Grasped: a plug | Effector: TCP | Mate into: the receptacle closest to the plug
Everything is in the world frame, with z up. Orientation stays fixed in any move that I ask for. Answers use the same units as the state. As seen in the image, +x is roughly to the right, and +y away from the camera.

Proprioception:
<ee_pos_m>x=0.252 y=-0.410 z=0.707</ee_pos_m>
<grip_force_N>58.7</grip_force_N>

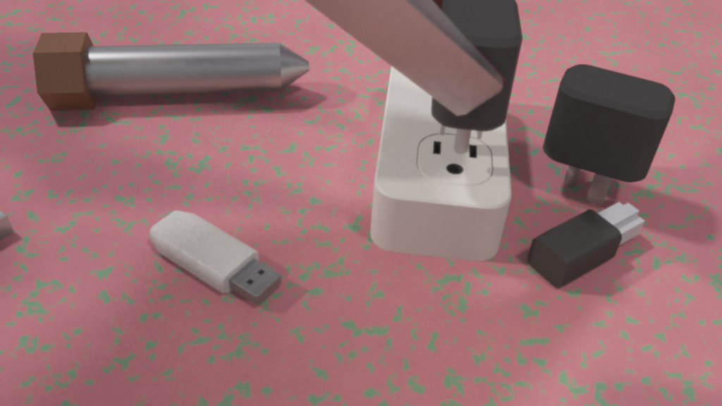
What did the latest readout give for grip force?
58.7 N
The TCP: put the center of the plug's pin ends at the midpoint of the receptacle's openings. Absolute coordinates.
x=0.251 y=-0.410 z=0.699
